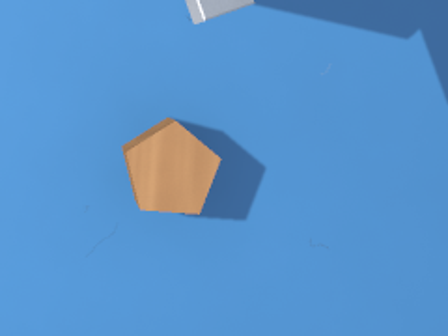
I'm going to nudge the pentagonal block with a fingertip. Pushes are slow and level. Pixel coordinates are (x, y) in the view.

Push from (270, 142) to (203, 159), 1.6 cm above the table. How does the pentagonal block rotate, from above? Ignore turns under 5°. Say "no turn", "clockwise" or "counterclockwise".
no turn
